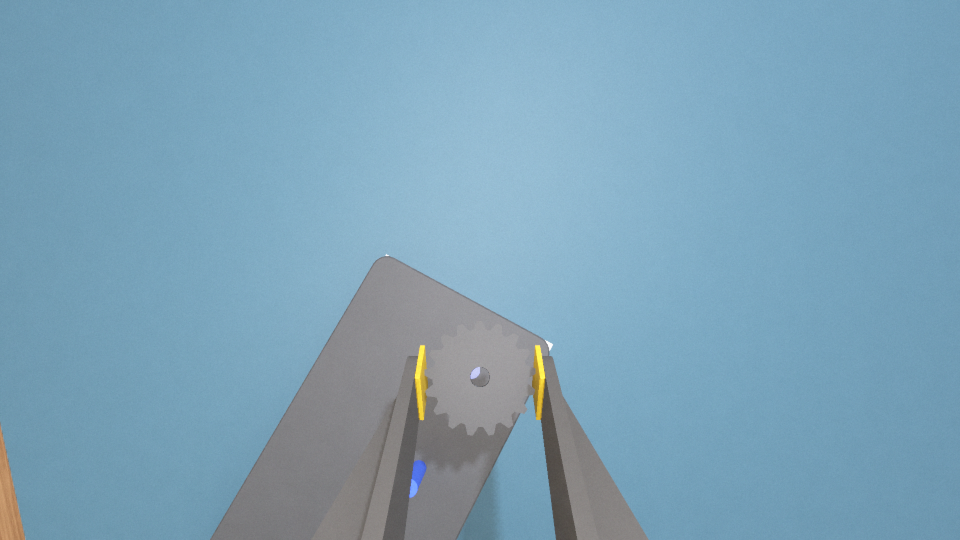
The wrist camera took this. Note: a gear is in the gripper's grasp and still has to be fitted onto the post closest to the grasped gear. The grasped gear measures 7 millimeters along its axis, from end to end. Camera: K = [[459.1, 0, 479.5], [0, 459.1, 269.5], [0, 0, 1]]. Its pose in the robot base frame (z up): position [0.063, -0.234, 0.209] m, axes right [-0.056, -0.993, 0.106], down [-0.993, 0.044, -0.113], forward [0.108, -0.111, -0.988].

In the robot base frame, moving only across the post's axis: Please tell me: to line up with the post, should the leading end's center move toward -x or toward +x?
+x
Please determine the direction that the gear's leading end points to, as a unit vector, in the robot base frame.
[-0.11, -0.10, -0.99]
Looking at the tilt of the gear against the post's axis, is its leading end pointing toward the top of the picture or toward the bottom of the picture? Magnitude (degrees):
2.7° down
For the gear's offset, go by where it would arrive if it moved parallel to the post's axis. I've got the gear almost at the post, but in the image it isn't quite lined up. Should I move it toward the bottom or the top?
top
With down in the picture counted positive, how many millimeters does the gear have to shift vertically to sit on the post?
-1.8 mm
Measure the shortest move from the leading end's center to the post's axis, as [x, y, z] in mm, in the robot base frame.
[2.0, 2.8, -0.4]
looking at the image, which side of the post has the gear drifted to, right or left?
right
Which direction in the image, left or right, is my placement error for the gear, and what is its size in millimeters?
Right, 2.9 mm
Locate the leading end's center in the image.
(480, 376)
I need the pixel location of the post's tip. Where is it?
(471, 369)
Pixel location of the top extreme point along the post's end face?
(471, 361)
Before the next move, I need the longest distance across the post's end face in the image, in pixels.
18
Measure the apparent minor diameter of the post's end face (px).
17
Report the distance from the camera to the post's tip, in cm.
16.4 cm
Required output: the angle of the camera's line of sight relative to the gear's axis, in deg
0.6
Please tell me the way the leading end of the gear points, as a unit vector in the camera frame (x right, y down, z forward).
[0.00, 0.22, 0.98]
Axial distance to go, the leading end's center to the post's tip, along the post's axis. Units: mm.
Unclear from nearly end-on: probably 1 to 18 mm. A look from the side would settle it.
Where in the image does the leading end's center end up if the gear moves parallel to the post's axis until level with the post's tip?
(480, 375)
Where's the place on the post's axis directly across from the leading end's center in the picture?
(471, 371)
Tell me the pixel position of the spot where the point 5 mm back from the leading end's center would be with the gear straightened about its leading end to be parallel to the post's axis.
(480, 377)
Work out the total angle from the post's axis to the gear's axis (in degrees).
2.7
